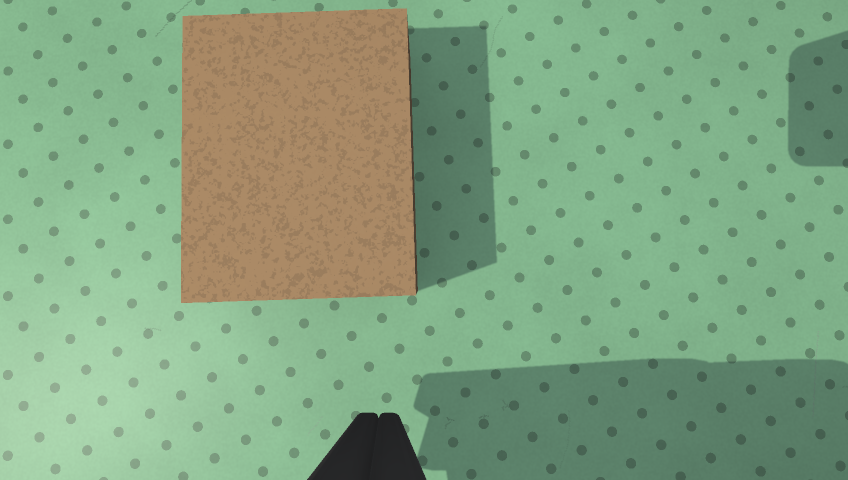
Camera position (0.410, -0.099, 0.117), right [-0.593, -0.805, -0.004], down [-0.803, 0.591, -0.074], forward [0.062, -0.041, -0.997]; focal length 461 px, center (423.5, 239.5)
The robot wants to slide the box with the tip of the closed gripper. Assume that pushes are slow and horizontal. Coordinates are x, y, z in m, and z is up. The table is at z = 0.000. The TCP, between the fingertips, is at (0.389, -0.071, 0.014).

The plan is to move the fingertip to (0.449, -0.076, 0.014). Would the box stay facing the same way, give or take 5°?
No.
